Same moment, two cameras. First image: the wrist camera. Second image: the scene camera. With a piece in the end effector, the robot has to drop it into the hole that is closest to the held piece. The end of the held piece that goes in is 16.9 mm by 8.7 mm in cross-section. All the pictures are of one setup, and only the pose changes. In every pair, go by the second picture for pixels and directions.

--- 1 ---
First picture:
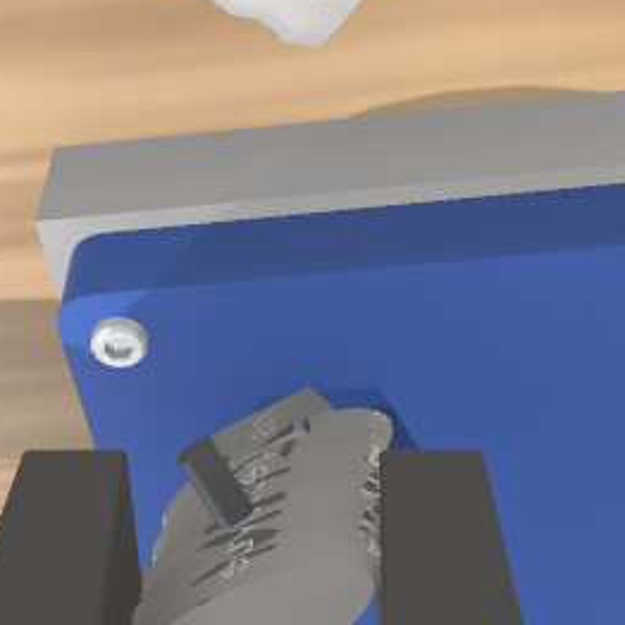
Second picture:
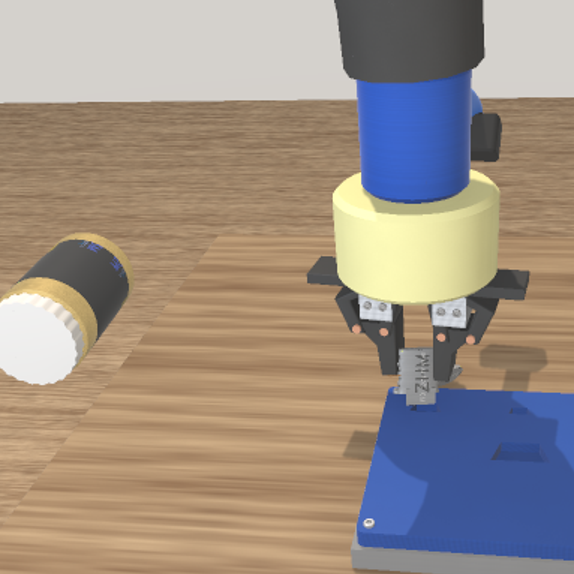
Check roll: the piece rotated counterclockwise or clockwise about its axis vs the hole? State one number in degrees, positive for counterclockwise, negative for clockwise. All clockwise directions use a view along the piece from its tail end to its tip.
23
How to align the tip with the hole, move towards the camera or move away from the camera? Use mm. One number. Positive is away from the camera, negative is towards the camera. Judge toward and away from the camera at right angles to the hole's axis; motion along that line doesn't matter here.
-0.5
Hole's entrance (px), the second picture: [425, 406]
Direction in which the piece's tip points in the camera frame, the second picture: [-0.01, 0.99, 0.17]

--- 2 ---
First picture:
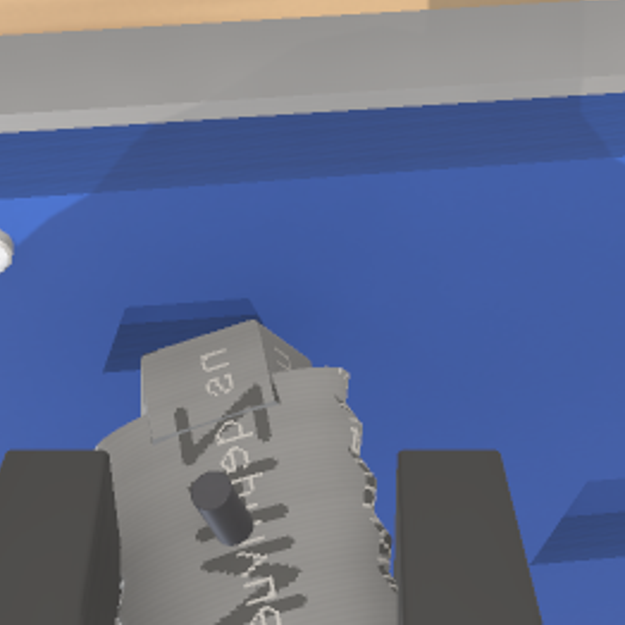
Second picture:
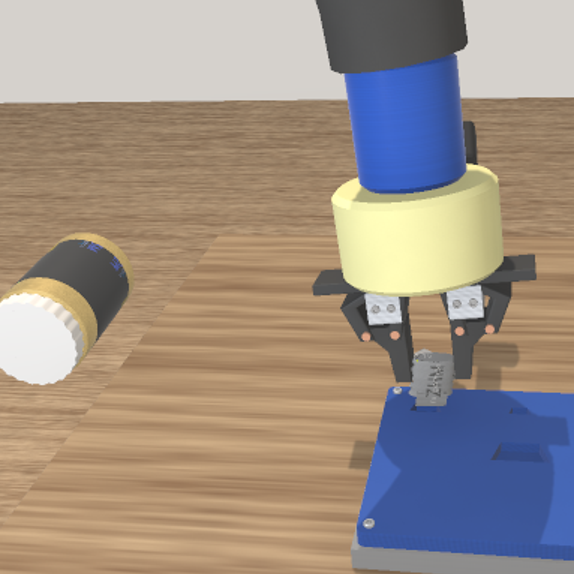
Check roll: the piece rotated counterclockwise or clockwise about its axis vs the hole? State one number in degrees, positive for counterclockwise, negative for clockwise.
14
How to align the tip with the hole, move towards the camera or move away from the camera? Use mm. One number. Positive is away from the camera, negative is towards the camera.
-0.3
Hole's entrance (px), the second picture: [425, 406]
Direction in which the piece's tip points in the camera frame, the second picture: [-0.07, 0.80, 0.60]

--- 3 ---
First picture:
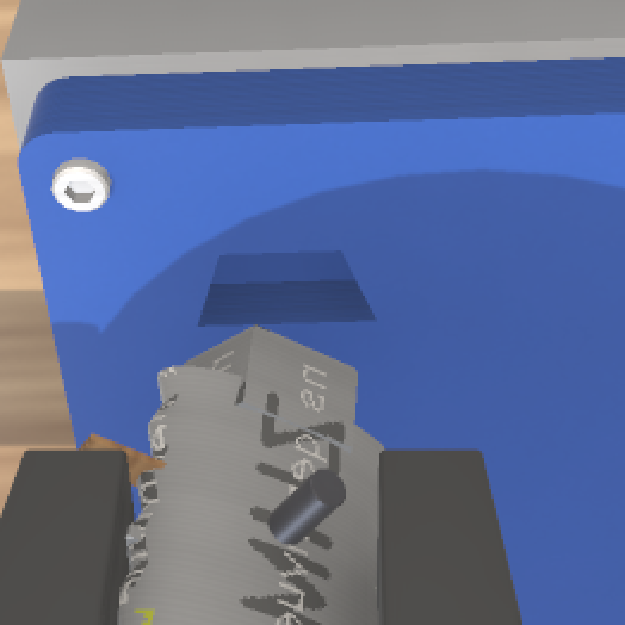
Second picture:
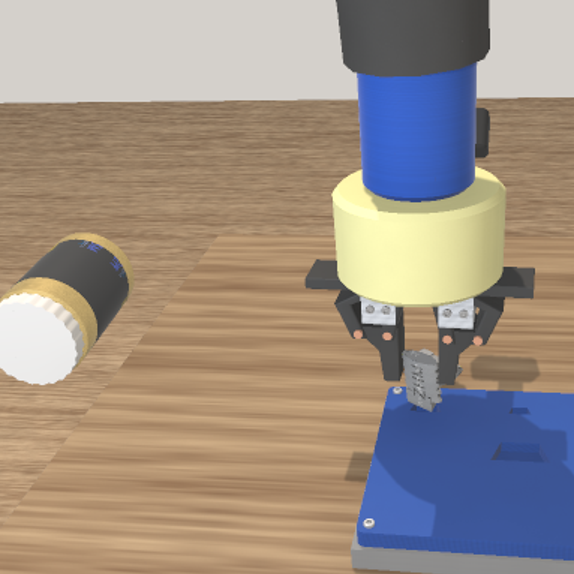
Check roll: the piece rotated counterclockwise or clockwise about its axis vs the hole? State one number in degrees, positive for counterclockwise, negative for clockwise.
-34
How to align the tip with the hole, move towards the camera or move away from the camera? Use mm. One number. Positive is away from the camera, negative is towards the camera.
4.7
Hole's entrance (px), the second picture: [425, 406]
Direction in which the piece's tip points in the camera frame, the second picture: [0.12, 0.81, 0.57]
